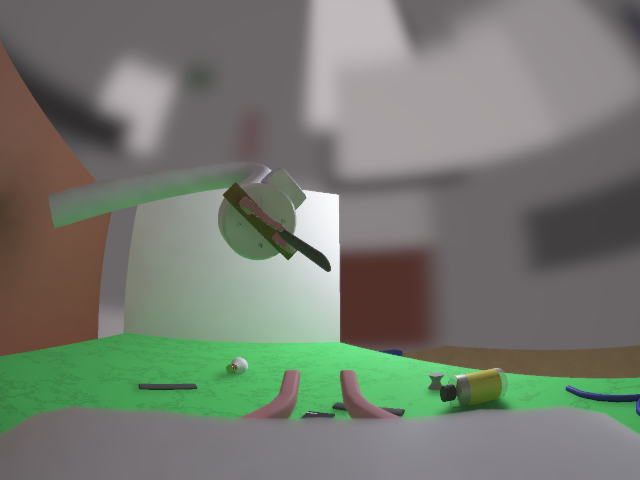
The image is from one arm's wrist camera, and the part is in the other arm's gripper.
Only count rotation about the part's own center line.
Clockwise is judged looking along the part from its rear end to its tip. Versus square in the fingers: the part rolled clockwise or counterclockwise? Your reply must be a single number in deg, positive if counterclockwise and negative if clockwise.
7
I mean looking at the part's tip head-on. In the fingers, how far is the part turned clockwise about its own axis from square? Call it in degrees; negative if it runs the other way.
7
